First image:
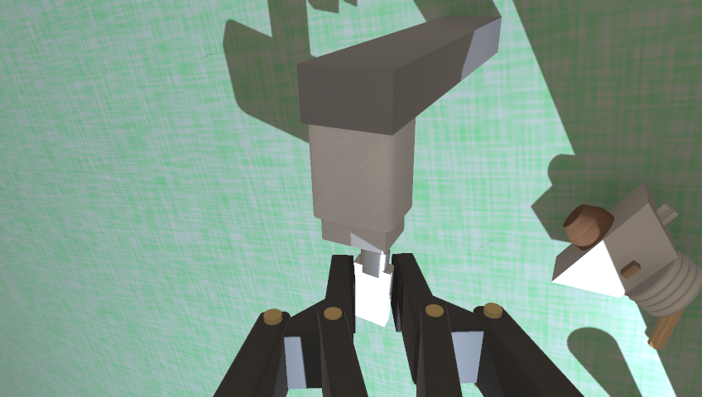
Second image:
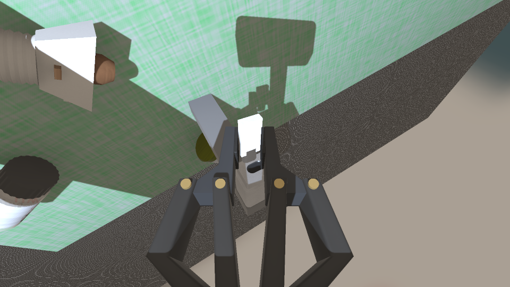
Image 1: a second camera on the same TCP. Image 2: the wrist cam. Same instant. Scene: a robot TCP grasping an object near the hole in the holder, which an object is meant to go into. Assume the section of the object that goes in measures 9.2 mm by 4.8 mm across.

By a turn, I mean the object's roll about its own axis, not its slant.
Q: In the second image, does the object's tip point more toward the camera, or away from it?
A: away
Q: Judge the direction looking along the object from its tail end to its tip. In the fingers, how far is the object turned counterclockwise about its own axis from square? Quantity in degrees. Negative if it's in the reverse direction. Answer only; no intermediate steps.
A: 27.5
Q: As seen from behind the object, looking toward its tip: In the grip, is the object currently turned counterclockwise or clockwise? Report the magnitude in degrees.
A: 27.5° counterclockwise
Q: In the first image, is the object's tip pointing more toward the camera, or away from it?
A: toward
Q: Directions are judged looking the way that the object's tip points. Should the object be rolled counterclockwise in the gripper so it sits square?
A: no
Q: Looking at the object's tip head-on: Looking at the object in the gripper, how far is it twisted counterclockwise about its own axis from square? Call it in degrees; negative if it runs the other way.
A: -27.5
